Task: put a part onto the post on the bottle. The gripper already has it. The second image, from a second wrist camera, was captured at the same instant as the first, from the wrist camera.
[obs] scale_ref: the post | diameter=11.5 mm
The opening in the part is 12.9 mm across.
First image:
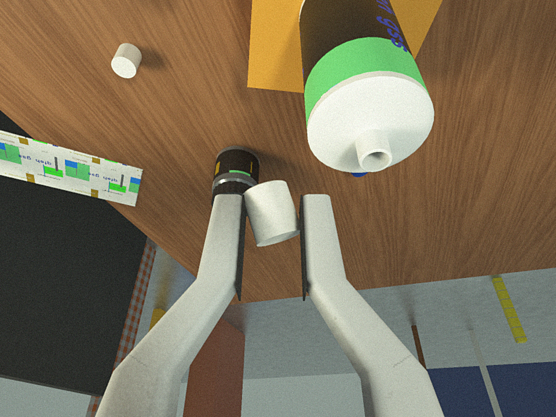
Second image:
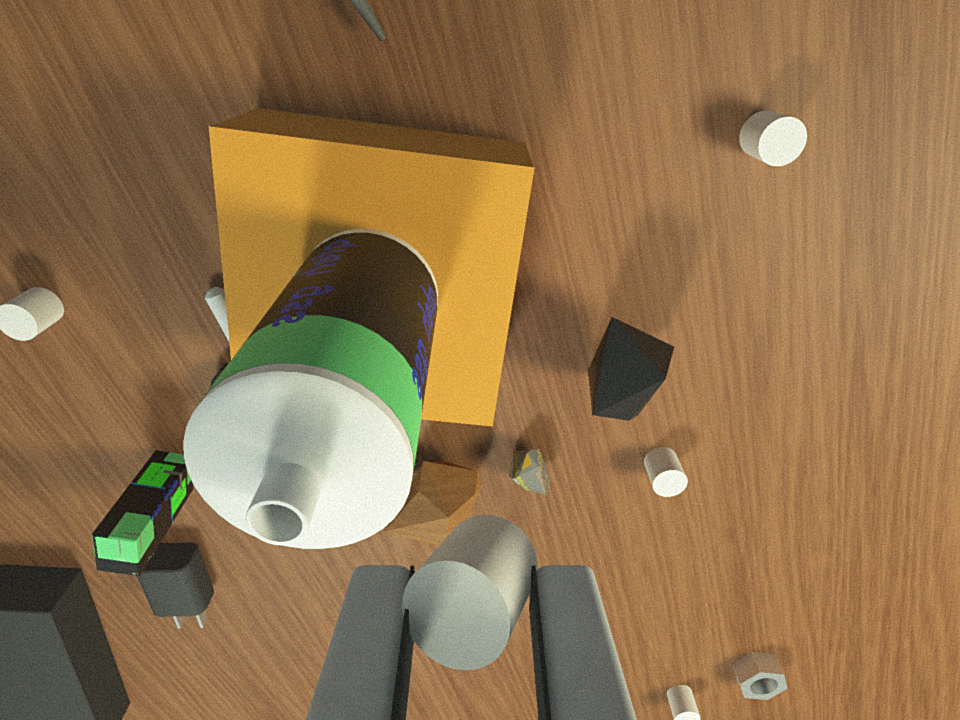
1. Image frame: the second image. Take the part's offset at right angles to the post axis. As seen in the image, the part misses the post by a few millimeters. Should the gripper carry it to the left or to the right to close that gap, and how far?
To the left, 37 mm
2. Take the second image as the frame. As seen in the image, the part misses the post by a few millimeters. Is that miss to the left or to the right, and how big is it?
To the right, 37 mm
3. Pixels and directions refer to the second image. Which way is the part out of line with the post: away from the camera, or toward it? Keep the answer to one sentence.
It is out of line toward the camera.
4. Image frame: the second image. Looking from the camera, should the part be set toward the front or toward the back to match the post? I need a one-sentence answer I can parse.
It should be set toward the back.
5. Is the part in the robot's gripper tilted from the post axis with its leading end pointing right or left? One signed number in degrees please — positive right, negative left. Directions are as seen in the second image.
22
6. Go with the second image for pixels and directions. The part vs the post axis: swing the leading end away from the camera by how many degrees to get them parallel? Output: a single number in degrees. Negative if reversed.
-18
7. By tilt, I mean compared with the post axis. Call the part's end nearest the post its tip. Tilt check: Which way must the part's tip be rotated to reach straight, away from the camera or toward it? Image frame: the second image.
The tip must be rotated 18° toward the camera.
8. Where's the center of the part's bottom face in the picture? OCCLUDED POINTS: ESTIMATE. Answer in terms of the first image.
[264, 189]
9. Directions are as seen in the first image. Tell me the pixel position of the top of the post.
[375, 161]
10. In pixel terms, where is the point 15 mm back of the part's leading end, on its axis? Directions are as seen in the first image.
[277, 231]
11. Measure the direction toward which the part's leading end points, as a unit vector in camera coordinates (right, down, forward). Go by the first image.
[-0.31, -0.92, 0.23]
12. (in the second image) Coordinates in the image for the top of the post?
[276, 523]
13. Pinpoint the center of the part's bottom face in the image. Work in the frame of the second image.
[491, 560]
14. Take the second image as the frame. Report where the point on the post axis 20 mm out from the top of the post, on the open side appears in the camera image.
[237, 619]
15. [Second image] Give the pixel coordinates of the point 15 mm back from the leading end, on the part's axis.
[460, 606]
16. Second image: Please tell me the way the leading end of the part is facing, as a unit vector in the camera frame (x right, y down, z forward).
[0.31, -0.12, 0.94]
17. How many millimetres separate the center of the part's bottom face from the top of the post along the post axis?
11 mm
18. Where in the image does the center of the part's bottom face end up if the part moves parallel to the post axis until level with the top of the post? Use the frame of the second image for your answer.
[490, 513]
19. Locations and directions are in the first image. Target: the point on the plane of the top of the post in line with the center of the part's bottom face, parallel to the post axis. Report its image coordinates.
[264, 166]
